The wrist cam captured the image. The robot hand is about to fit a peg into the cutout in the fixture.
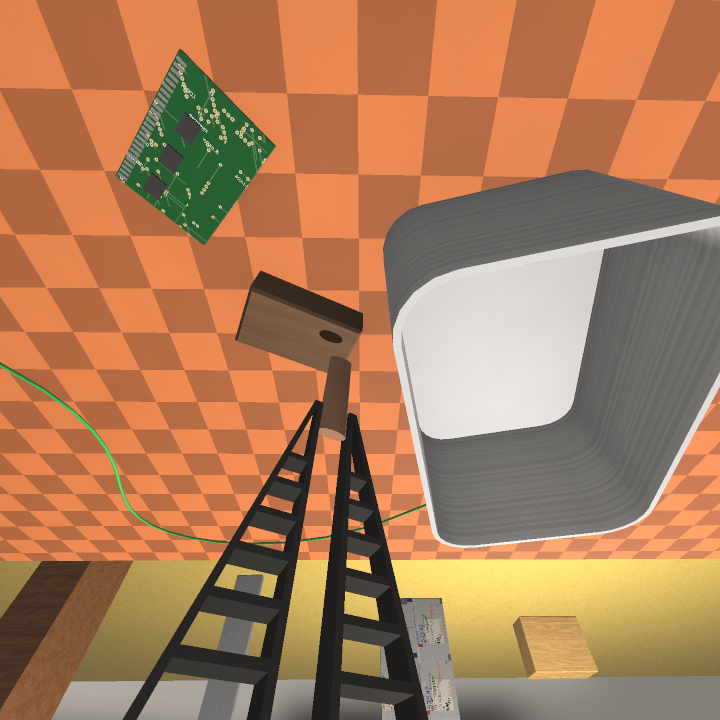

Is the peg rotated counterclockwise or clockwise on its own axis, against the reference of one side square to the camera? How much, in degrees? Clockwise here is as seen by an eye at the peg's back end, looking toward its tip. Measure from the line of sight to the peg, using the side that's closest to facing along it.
clockwise, 18°
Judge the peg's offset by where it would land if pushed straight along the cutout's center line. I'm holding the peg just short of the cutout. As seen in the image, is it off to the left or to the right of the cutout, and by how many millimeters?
To the right, 6.2 mm
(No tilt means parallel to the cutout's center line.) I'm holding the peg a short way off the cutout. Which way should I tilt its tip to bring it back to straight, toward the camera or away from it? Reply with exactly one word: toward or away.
toward
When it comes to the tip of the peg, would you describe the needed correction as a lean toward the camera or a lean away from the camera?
Toward
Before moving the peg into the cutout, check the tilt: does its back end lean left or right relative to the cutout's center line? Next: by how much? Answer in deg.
left, 1°
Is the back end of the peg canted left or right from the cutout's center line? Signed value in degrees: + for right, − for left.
-1
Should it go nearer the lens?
Yes
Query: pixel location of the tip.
(340, 361)
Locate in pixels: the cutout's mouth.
(330, 336)
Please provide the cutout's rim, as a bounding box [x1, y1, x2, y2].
[318, 330, 342, 343]
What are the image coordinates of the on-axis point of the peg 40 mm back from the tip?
(332, 422)
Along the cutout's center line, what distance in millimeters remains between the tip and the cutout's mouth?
13.4 mm
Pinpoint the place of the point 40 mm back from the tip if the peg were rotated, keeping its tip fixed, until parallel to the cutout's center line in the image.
(334, 426)
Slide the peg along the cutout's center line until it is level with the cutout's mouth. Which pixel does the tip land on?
(342, 345)
